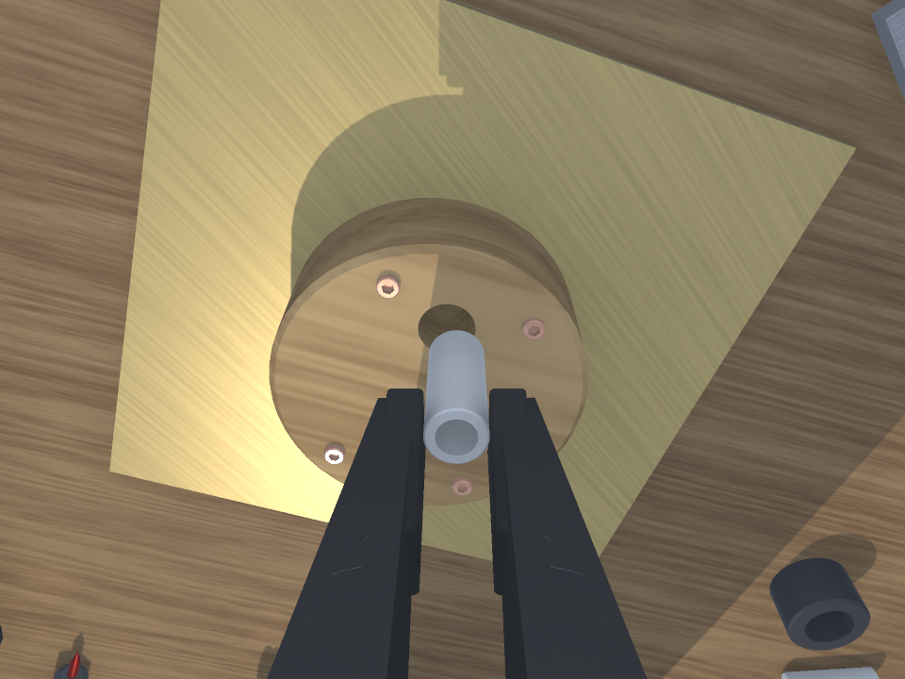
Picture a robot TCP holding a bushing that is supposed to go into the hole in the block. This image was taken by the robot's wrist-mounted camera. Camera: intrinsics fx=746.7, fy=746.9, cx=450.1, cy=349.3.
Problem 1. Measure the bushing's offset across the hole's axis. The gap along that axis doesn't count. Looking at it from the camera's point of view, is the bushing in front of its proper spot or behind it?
behind
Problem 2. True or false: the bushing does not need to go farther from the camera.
True
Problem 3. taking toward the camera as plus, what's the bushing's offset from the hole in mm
-2.2 mm
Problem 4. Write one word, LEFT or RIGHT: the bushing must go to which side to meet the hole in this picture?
LEFT
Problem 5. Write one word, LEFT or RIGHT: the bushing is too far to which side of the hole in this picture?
RIGHT
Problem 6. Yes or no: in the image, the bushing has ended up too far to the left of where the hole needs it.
No
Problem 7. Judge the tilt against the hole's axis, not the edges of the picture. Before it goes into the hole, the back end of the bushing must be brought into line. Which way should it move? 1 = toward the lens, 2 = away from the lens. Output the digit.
2
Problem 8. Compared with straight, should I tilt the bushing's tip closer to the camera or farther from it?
Closer to the camera.
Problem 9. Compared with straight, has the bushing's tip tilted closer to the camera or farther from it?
Farther from the camera.
